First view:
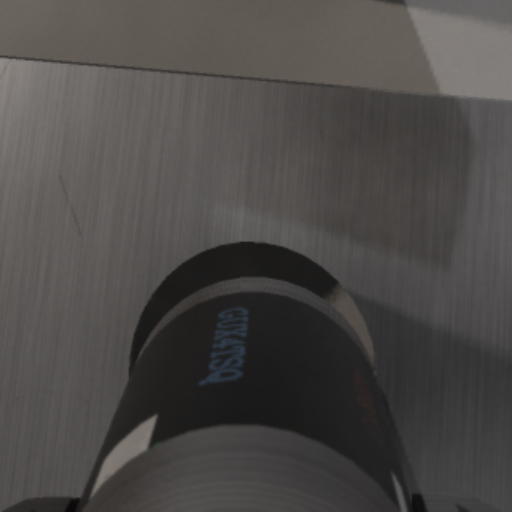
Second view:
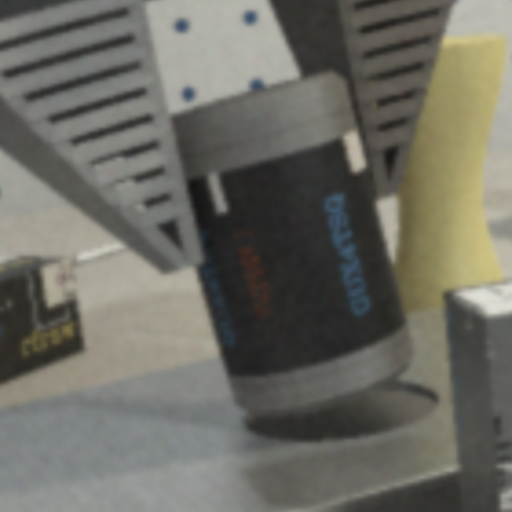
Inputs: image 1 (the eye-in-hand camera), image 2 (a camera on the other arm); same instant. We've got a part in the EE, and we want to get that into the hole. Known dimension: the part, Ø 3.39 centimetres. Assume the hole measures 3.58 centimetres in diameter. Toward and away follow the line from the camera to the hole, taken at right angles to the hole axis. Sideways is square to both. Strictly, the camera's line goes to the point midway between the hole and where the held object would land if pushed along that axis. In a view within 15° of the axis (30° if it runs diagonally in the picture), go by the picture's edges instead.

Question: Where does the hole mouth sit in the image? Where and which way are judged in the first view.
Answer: [250, 373]
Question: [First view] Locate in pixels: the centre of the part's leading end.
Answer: [254, 399]
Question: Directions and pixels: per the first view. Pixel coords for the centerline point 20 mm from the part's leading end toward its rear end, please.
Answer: [249, 480]
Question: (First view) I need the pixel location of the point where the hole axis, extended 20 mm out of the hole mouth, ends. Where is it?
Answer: [225, 424]
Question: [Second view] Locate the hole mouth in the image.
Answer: [341, 408]
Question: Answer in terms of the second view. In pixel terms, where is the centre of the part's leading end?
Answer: [327, 386]
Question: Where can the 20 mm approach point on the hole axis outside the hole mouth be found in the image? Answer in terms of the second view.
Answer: [329, 301]
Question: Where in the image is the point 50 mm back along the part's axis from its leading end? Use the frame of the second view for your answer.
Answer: [253, 118]
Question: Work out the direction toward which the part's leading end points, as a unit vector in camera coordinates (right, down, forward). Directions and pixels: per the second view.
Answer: [0.22, 0.92, 0.33]
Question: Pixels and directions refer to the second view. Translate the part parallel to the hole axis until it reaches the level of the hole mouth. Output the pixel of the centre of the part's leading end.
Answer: [330, 407]
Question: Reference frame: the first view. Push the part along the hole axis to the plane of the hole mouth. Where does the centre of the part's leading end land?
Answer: [258, 390]
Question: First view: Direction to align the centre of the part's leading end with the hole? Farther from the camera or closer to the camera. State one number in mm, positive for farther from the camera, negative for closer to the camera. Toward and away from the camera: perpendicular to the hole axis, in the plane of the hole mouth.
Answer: -1.4
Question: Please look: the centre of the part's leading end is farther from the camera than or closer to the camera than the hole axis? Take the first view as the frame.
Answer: farther
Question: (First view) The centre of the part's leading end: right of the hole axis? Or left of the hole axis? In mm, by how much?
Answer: right, 1.9 mm
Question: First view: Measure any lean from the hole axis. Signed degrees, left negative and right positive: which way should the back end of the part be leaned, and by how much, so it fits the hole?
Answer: -9°
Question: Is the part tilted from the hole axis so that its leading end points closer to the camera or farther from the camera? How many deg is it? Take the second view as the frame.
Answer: closer, 2 degrees
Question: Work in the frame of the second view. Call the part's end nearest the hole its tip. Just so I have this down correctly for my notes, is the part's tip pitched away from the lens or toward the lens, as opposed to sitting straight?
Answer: Toward
